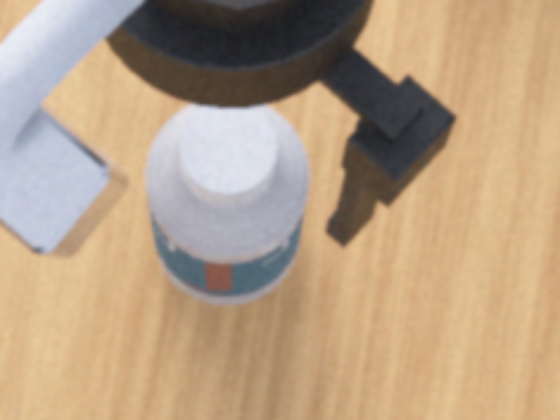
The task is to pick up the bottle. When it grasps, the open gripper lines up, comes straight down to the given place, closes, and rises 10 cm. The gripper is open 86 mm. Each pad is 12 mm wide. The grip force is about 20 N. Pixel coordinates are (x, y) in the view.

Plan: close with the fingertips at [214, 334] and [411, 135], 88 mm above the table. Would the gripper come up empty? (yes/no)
yes
